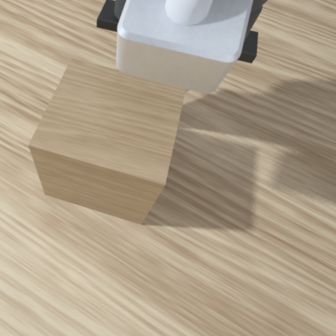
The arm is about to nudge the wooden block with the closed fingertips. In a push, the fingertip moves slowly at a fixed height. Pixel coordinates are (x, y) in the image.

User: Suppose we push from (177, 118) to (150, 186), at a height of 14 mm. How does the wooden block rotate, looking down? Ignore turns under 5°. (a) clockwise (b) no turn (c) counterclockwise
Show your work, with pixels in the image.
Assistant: In the image, it goes mostly down.
The center of mass is at (108, 146). Projected to the push's height, it's at (106, 160).
The push's line passes right of the center of mass.
Pushing down, right of the center of mass, turns it clockwise.
Answer: a
